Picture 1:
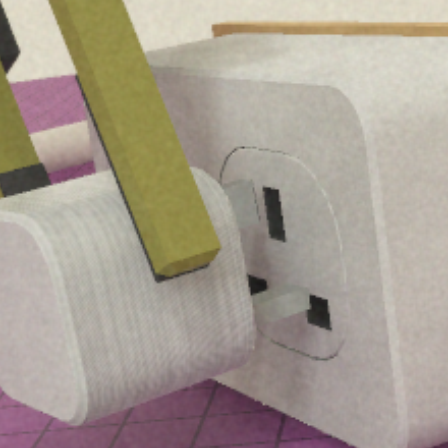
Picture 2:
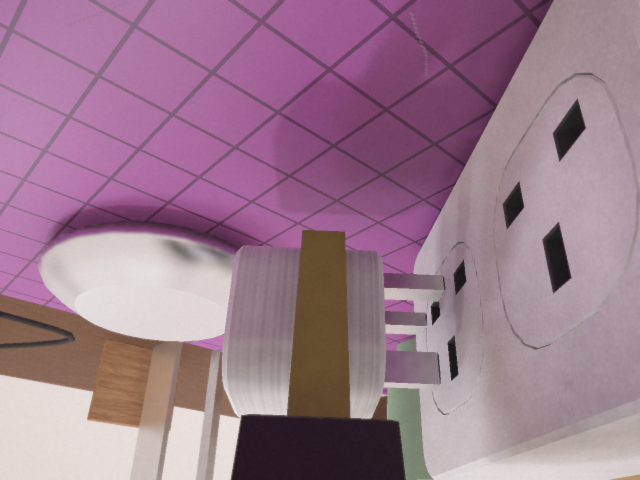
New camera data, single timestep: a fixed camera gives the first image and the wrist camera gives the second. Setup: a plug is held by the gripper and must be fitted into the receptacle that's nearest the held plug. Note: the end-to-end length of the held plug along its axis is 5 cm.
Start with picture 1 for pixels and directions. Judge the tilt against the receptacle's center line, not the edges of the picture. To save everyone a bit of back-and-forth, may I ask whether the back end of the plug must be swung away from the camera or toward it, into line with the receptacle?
Away

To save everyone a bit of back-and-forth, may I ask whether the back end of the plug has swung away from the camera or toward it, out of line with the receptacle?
Toward

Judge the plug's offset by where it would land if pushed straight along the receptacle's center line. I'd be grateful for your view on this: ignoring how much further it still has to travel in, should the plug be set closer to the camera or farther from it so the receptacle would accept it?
farther

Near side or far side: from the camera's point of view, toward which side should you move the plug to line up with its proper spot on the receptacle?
Far side

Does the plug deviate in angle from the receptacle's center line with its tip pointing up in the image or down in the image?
Up

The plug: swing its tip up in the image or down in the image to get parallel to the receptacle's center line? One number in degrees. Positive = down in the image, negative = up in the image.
2

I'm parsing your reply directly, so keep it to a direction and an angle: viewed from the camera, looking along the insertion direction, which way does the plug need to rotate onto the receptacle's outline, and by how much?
clockwise 2°

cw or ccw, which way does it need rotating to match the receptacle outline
cw
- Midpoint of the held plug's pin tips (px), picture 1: [259, 239]
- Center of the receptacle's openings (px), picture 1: [279, 253]
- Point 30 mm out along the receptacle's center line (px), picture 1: [136, 293]
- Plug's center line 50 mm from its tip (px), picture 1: [15, 315]
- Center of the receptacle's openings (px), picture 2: [450, 329]
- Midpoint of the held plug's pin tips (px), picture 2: [436, 341]
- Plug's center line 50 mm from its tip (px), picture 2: [238, 333]
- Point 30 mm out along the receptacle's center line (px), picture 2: [333, 323]
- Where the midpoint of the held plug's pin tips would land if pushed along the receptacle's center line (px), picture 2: [451, 342]
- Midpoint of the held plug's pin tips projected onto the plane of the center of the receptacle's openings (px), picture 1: [277, 234]
